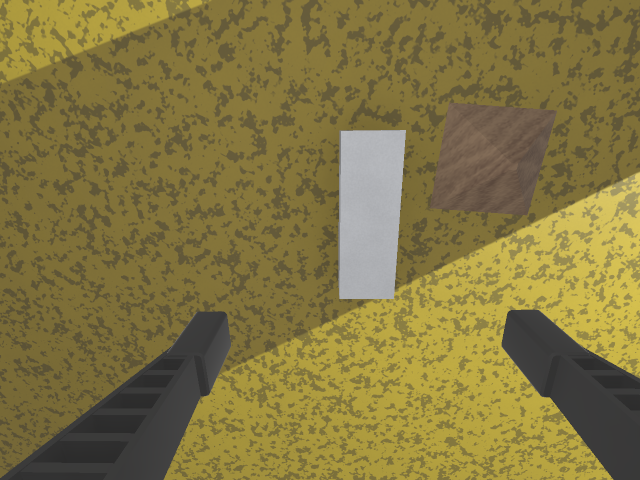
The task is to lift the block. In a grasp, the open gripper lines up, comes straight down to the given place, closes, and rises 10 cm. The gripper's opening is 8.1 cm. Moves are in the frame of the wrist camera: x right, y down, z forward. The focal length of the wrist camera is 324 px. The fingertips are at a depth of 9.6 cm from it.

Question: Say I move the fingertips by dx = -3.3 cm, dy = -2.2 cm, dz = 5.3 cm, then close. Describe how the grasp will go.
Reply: A finger hits the block on the way in.

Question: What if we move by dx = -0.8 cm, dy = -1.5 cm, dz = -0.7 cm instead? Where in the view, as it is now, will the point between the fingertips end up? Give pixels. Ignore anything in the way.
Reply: (338, 280)

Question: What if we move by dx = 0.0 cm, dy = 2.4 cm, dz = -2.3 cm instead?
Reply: (378, 462)

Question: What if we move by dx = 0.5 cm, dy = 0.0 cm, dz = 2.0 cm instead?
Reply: (371, 313)

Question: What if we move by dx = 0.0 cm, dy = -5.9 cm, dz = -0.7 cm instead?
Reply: (368, 123)

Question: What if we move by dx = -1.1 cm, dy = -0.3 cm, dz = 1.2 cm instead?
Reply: (327, 310)

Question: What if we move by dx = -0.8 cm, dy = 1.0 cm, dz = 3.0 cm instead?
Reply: (333, 332)
